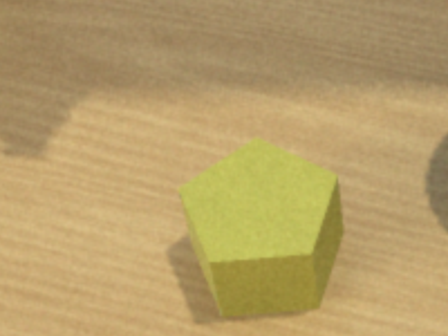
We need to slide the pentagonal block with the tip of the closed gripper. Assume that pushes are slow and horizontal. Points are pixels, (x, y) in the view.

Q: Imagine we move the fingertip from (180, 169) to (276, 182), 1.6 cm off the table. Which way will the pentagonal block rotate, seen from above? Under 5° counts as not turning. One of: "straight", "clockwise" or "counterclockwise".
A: clockwise

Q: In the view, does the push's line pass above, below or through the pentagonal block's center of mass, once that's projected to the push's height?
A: Above it
